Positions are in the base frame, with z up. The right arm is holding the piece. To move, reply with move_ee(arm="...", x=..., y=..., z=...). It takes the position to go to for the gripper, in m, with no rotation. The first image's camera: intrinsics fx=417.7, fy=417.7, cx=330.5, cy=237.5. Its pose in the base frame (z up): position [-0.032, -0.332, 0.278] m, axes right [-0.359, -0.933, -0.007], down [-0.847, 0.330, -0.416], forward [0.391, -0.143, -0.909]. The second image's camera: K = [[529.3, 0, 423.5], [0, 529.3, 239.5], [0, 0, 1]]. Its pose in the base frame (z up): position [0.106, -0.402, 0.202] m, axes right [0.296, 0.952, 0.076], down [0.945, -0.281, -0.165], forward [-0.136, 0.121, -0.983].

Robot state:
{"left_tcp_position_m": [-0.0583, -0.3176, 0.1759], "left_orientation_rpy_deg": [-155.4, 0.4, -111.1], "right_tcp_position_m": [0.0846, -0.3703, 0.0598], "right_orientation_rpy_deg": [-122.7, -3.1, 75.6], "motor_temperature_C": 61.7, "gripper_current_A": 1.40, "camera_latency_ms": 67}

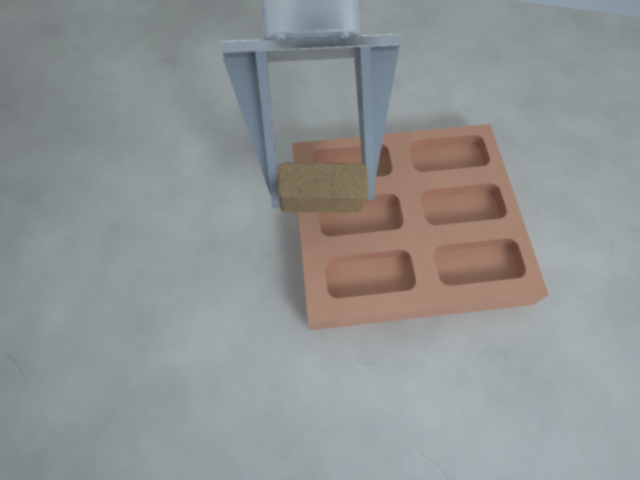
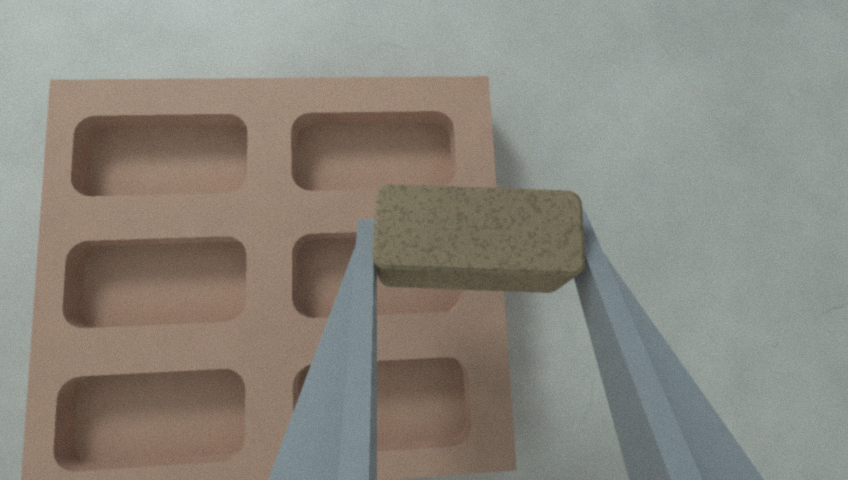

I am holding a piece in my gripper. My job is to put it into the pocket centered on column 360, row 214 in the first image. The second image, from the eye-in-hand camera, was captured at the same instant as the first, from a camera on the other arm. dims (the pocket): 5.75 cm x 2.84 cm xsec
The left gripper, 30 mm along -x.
move_ee(arm="left", x=-0.0883, y=-0.3176, z=0.1759)
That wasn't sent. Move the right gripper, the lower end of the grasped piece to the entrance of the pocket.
move_ee(arm="right", x=0.0792, y=-0.3960, z=0.0281)
